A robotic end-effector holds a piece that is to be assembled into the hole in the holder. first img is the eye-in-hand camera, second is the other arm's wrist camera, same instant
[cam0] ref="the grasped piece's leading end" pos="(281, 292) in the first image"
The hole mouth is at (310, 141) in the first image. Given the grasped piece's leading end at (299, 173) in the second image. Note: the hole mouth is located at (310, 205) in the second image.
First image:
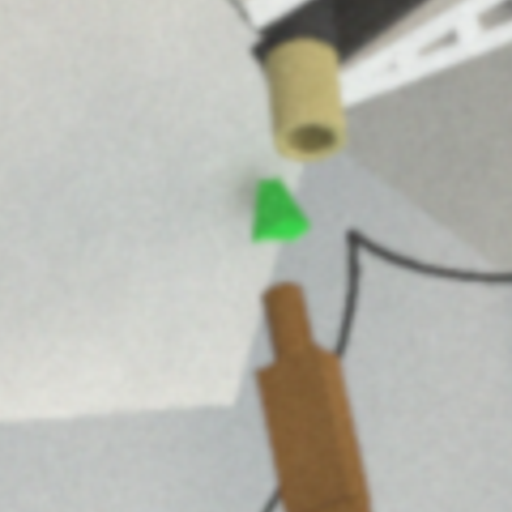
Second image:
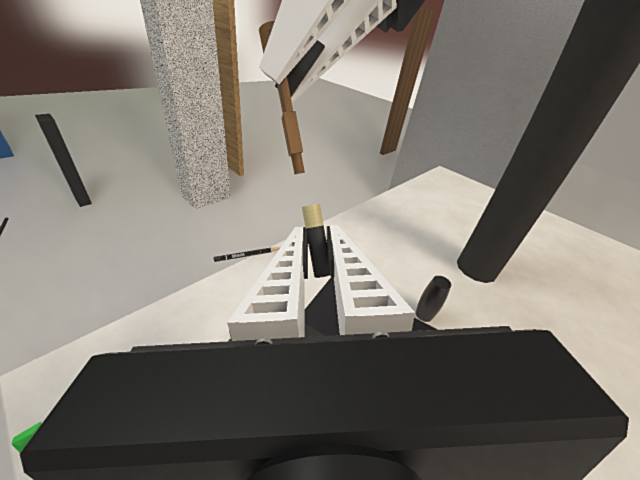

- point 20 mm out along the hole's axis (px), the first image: (326, 280)
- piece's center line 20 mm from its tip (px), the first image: (311, 430)
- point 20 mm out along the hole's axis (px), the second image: (304, 167)
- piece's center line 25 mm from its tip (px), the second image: (290, 126)
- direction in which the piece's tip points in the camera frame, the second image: [0.18, 0.97, 0.16]
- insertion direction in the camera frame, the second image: [0.17, 0.98, 0.06]
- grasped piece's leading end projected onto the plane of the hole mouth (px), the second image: (305, 207)
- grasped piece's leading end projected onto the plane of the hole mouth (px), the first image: (268, 165)

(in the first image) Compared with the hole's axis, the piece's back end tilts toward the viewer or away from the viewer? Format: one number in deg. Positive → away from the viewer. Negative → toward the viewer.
-1

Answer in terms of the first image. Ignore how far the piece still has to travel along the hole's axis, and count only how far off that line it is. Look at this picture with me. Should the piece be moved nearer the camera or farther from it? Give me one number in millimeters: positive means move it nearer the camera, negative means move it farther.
+4.7 mm

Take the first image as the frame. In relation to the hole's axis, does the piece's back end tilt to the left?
no

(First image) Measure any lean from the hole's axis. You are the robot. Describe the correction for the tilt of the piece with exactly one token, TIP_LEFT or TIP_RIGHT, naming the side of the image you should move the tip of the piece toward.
TIP_RIGHT
